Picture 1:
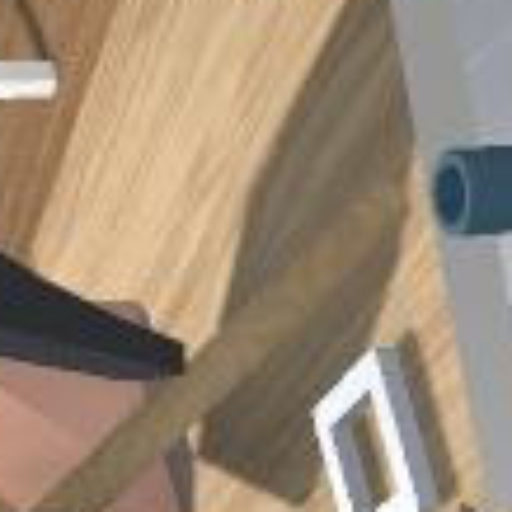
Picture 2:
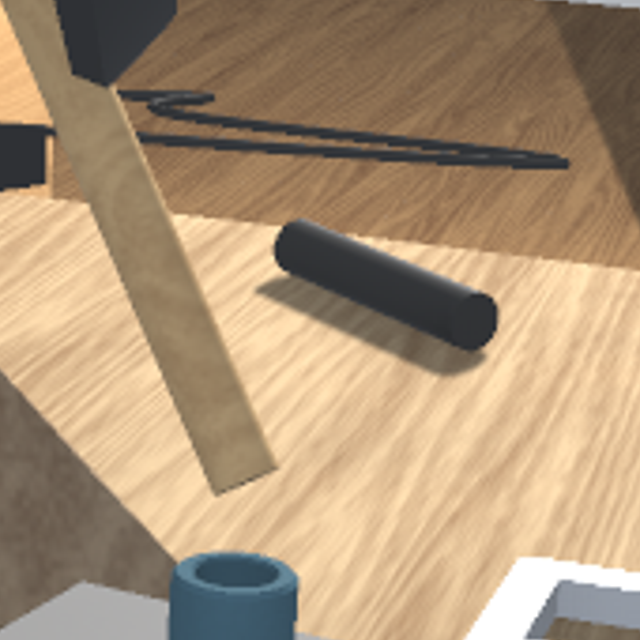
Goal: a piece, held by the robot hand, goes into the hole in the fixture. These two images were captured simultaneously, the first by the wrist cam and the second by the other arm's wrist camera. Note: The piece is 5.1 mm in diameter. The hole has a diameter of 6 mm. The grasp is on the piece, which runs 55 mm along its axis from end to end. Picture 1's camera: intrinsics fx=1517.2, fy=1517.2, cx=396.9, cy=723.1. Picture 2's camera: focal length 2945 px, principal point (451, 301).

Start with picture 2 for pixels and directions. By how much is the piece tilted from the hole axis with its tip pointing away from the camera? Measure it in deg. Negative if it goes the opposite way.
-22

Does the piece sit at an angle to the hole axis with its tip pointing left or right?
Right

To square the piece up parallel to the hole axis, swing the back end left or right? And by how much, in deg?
Right, 27 deg

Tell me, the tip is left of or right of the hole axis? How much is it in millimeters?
Right, 0.4 mm

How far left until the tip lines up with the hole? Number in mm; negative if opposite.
0.4

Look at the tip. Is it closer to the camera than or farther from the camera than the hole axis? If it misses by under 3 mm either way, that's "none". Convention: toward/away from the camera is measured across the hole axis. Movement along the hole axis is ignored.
none
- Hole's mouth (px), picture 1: (450, 193)
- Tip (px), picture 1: (393, 199)
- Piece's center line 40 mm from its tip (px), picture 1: (130, 450)
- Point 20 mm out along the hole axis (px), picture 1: (282, 203)
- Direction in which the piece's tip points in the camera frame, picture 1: [0.66, -0.71, 0.23]
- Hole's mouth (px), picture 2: (235, 571)
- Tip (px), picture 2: (246, 481)
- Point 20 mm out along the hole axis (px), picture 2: (252, 301)
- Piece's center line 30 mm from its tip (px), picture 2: (81, 98)
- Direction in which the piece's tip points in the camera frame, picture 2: [0.40, 0.91, -0.08]
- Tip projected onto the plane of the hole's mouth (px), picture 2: (241, 568)
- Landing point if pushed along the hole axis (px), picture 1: (446, 195)
